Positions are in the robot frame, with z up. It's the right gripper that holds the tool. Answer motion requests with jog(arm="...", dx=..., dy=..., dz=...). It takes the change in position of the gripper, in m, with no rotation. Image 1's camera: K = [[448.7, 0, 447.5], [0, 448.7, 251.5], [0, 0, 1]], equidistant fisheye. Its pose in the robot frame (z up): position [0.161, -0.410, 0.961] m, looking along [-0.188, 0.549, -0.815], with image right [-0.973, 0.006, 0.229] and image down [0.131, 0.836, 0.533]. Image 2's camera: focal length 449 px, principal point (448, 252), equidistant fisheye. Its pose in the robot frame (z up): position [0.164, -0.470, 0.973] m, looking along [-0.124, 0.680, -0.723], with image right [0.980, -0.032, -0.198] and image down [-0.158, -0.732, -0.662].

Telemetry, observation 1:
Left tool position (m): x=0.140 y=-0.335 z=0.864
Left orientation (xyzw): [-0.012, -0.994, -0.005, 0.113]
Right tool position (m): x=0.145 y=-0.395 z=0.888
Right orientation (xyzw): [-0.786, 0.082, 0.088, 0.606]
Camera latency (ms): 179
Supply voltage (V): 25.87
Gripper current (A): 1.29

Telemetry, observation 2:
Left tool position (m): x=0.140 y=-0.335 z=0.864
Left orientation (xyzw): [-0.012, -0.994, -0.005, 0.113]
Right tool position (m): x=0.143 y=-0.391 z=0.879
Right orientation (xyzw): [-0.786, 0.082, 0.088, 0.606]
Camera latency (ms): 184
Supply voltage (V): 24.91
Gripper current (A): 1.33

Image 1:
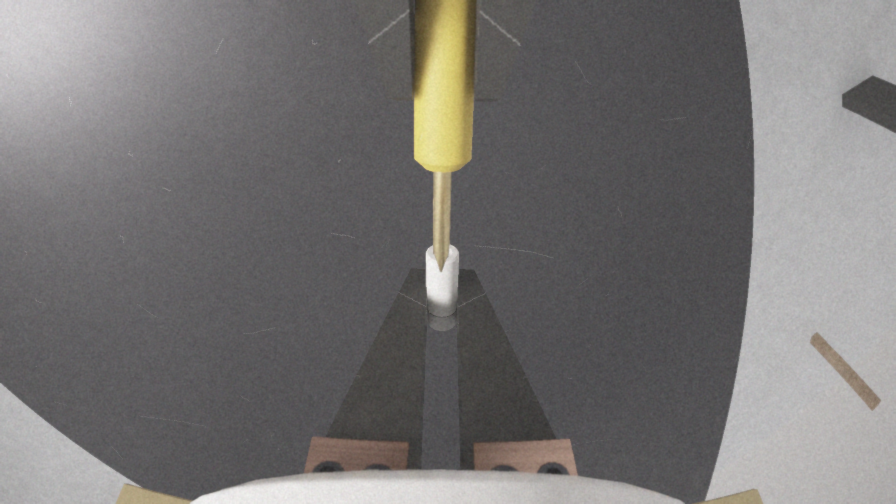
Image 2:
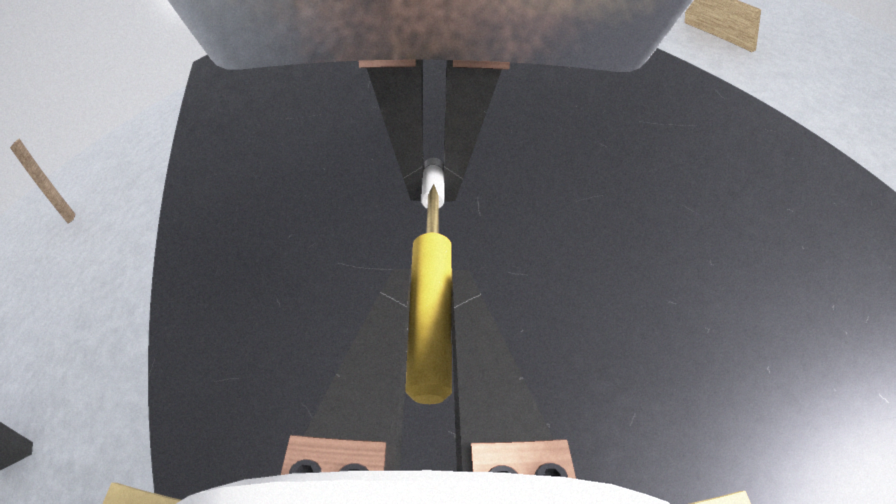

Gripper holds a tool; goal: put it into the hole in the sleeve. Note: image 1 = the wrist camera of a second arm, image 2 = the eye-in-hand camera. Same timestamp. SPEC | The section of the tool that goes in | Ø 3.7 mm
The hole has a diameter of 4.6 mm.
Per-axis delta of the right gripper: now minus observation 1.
x=-0.002 y=0.004 z=-0.009

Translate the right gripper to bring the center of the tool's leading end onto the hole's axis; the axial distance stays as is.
jog(arm="right", dx=-0.002, dy=-0.001, dz=-0.007)

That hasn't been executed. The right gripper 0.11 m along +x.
jog(arm="right", dx=0.110, dy=0.000, dz=0.000)
